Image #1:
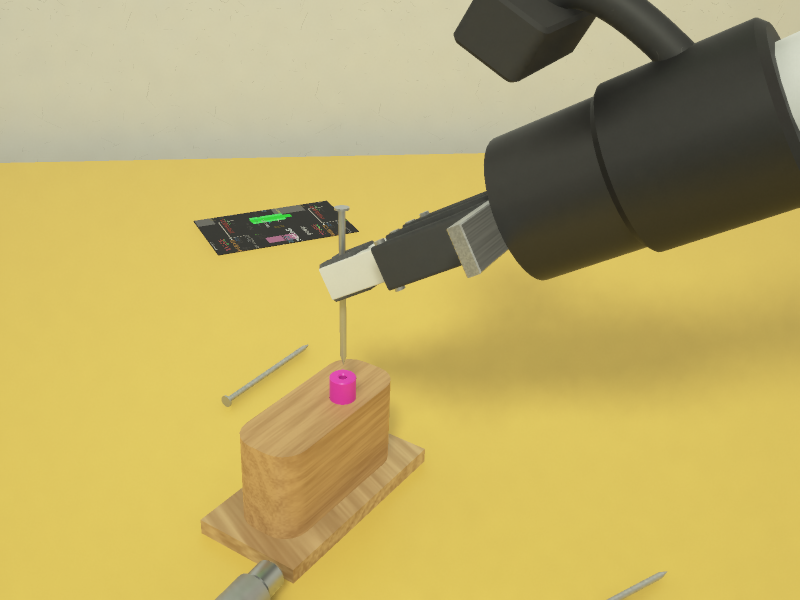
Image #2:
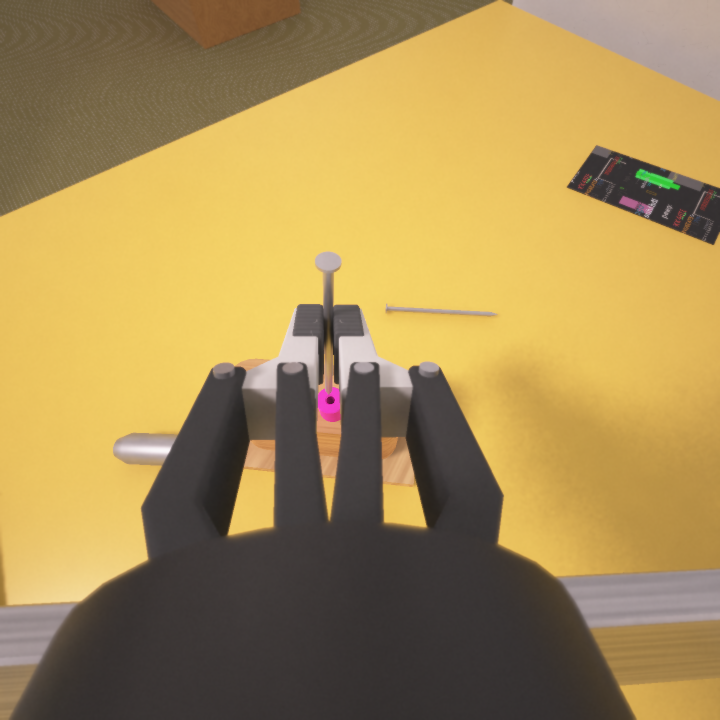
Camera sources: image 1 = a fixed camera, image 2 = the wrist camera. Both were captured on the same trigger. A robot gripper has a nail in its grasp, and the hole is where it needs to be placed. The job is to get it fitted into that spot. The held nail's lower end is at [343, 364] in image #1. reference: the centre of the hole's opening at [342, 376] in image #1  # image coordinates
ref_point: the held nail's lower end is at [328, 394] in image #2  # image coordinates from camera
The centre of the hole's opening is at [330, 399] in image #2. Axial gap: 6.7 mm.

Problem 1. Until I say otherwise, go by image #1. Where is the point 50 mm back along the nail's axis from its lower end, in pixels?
[342, 261]
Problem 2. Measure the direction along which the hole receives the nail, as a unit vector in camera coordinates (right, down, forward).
[-0.04, 0.88, 0.48]
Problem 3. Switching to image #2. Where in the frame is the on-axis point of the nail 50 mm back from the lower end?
[328, 320]
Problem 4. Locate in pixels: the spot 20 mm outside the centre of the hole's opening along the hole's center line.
[324, 380]
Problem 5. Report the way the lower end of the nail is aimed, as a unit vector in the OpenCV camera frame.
[-0.07, 0.53, 0.85]
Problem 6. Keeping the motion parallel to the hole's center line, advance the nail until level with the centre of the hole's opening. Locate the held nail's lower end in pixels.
[330, 400]
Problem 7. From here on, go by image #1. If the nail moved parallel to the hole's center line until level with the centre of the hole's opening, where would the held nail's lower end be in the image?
[343, 376]
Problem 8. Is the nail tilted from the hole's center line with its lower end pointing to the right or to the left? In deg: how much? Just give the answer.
Right, 1°
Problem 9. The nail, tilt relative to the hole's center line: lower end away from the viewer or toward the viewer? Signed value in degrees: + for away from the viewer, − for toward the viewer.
-8
